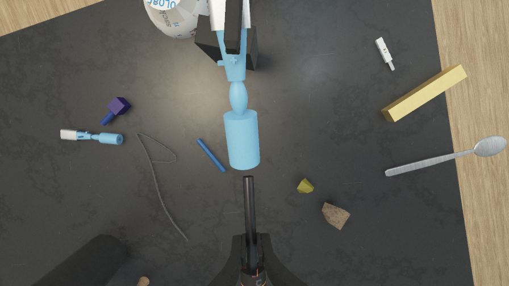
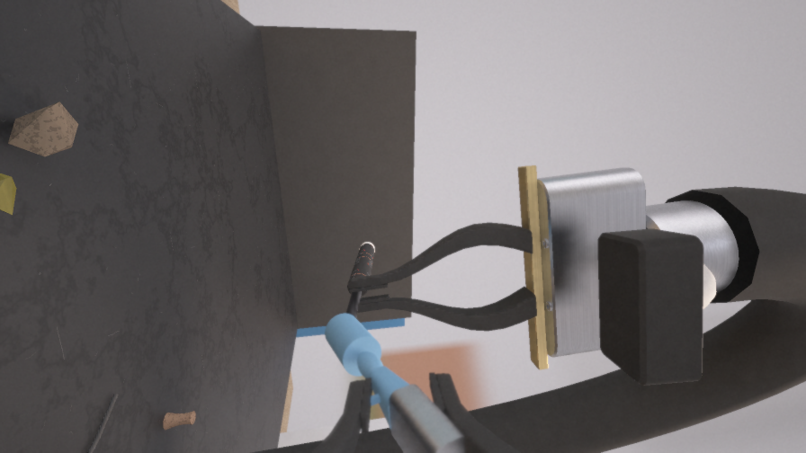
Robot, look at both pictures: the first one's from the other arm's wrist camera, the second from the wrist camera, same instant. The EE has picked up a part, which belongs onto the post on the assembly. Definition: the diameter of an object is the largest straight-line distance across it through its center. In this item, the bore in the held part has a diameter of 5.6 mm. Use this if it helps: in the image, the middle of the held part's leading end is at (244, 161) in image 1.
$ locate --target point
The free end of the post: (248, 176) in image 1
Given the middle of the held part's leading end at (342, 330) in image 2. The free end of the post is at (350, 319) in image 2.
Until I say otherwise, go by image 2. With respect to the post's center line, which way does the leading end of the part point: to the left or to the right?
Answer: Left
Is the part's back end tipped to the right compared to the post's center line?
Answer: Yes
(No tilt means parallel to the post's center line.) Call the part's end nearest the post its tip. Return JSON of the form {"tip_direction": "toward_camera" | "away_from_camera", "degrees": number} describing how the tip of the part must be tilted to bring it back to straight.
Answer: {"tip_direction": "toward_camera", "degrees": 8}
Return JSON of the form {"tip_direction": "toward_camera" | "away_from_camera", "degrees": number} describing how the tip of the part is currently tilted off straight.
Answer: {"tip_direction": "away_from_camera", "degrees": 8}
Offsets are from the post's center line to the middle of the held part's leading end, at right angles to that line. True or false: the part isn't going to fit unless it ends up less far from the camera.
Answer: True
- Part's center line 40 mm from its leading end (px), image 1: (236, 78)
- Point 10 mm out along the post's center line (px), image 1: (247, 155)
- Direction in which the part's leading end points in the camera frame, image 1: [0.07, 0.89, 0.45]
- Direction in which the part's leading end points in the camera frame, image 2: [-0.46, -0.13, 0.88]
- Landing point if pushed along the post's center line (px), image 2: (343, 323)
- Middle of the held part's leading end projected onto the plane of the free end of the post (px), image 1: (245, 175)
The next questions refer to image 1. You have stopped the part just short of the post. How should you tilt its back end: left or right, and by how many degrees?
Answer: Right, 2°
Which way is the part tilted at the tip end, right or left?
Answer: Right
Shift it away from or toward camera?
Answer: Toward
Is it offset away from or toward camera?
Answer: Away
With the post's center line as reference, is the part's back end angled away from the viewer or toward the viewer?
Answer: Toward
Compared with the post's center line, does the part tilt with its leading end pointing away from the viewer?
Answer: Yes
